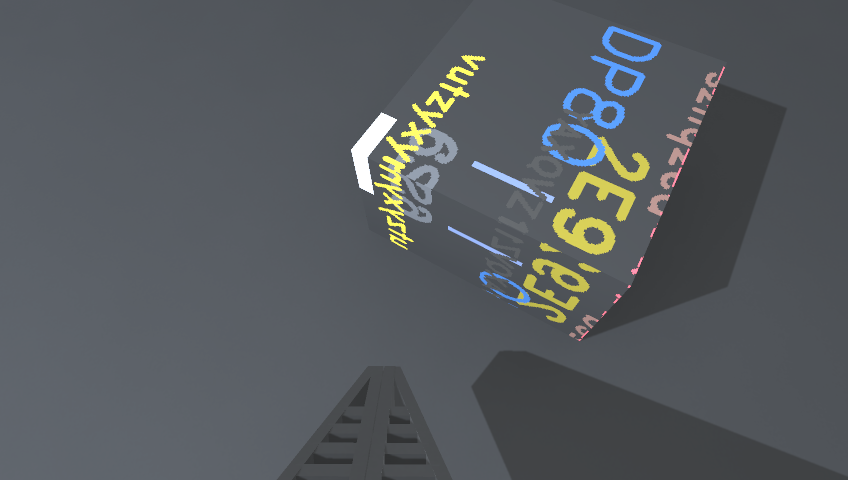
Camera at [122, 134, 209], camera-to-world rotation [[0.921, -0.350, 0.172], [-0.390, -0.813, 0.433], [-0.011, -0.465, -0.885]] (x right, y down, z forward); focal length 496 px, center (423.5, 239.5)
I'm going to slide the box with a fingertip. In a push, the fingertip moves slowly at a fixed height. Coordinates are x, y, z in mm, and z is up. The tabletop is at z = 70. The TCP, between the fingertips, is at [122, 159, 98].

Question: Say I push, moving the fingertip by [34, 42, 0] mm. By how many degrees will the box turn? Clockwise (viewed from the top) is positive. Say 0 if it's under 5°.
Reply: 9

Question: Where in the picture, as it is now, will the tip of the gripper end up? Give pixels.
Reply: [446, 187]

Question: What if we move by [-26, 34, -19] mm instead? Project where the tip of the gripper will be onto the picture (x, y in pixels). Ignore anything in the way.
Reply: [257, 320]
